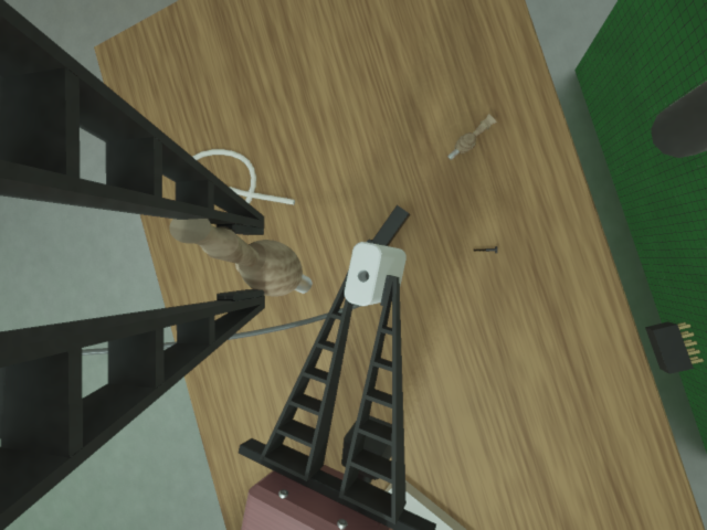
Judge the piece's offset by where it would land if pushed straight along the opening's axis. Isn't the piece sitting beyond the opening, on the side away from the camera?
No

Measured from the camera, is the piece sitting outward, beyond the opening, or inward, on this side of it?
Inward

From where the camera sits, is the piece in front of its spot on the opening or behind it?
in front

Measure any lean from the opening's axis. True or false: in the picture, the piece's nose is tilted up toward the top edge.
False

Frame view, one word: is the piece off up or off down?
down

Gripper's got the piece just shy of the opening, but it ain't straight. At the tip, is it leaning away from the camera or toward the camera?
Away
